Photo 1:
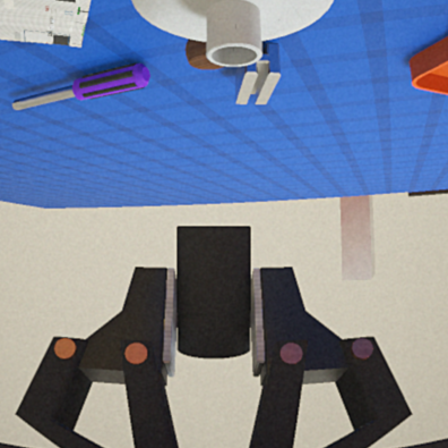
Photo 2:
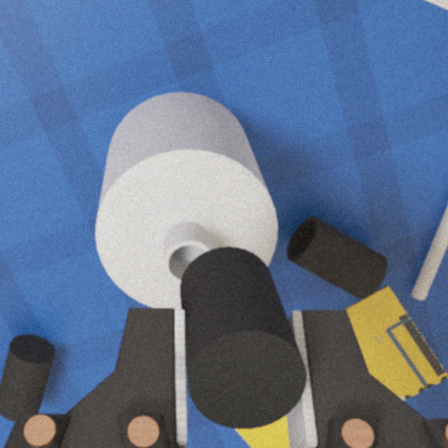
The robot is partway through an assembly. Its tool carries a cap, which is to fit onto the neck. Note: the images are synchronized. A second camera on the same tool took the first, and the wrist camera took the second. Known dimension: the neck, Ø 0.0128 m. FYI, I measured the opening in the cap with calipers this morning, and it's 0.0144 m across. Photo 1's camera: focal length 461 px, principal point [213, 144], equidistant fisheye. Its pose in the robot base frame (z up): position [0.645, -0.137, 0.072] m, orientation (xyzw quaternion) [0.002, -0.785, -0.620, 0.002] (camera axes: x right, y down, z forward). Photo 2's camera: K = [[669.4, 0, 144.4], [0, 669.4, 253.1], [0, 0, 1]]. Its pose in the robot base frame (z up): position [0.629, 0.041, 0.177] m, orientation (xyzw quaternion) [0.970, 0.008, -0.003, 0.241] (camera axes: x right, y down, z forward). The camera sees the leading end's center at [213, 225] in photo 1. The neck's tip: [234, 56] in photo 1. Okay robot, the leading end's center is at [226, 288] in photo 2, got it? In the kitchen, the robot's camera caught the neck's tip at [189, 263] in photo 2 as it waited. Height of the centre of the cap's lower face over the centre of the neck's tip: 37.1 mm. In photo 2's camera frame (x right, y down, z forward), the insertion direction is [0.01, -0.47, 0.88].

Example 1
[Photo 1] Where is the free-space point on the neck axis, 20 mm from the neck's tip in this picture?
[235, 141]

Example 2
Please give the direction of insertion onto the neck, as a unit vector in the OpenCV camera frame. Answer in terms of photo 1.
[0.00, -0.97, 0.23]

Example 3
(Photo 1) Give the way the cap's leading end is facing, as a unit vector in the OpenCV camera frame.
[0.00, -0.98, 0.17]

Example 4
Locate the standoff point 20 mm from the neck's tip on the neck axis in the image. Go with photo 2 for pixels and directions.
[193, 306]

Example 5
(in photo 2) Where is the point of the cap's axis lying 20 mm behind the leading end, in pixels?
[238, 344]

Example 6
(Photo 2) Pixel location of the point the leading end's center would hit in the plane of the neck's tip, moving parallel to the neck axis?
[211, 209]

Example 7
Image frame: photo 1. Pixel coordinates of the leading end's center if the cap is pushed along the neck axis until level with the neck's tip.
[213, 79]

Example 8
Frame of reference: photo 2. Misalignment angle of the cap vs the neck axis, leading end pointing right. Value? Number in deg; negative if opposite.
-1

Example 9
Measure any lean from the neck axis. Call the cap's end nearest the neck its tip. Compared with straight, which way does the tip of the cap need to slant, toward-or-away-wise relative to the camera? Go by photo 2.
Toward the camera

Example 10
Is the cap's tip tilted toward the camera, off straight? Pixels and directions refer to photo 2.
No.

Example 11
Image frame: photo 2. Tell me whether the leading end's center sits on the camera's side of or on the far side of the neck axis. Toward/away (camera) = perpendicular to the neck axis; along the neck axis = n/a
camera's side

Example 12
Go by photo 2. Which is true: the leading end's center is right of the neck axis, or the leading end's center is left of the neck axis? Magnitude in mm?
7 mm right

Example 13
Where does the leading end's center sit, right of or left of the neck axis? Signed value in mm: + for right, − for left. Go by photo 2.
7

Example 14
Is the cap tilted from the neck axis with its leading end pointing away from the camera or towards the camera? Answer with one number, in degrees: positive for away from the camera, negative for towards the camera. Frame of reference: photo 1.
-3

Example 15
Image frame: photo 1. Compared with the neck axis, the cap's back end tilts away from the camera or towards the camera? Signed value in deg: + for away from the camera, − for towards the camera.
3
